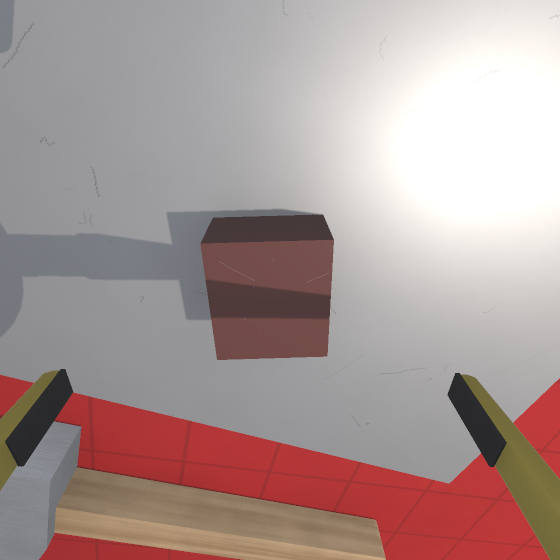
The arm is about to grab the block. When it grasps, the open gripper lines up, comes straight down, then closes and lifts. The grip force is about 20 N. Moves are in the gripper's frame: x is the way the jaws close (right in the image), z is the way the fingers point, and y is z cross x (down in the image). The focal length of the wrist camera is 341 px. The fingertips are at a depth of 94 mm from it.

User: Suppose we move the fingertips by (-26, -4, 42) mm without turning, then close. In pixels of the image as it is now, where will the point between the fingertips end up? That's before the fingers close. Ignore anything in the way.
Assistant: (196, 291)

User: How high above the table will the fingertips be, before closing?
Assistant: 21 mm

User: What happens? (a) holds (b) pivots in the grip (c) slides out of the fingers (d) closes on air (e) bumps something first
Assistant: a
